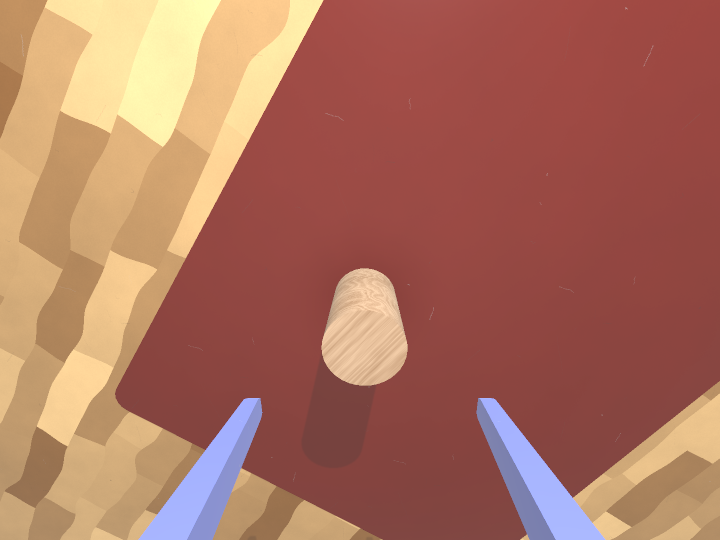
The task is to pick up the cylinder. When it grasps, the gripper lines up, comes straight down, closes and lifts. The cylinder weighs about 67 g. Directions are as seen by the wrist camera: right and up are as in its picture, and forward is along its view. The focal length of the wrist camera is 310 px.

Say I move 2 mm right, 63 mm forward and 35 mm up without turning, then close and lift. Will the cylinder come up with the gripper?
No

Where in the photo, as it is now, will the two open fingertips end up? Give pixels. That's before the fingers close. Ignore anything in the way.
(299, 297) and (438, 296)

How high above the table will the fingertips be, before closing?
47 mm

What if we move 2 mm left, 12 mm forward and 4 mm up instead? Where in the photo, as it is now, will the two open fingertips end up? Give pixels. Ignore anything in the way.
(266, 382) and (461, 382)

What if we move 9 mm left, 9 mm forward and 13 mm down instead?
(245, 427) and (446, 427)

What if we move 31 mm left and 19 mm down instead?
(179, 455) and (394, 456)

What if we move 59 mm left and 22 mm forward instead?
(143, 383) and (322, 383)

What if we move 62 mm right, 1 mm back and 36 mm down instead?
(427, 504) and (648, 506)

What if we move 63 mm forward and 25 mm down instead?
(296, 400) and (435, 400)

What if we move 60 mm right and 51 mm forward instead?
(403, 363) and (554, 363)
